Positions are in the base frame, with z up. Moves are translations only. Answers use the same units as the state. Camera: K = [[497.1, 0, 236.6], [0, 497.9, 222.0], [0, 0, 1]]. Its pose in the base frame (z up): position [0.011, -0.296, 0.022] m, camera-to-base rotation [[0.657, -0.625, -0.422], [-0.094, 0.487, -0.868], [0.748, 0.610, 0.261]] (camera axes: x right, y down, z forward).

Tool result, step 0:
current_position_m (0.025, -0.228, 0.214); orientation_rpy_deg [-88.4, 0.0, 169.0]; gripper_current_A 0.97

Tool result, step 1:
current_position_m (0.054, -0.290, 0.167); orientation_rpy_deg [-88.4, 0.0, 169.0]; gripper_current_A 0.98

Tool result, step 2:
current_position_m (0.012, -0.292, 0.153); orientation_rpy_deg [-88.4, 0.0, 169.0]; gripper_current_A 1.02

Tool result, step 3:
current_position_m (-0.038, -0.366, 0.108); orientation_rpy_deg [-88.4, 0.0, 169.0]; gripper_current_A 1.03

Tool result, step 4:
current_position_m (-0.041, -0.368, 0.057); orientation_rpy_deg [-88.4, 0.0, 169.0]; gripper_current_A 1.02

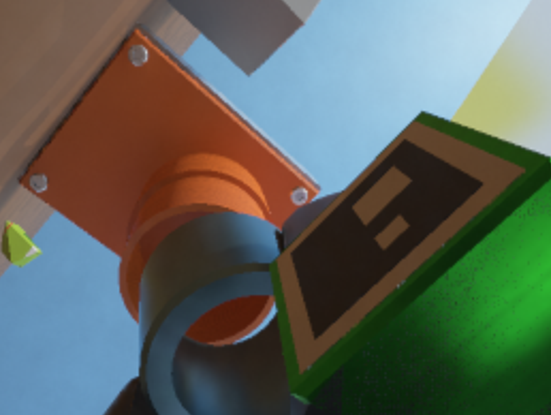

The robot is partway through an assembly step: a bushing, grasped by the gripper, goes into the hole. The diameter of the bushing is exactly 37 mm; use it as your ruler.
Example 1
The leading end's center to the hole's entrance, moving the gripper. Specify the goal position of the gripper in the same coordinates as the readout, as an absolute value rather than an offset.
(-0.054, -0.385, 0.057)
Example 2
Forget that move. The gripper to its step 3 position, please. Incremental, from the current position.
(0.003, 0.002, 0.051)
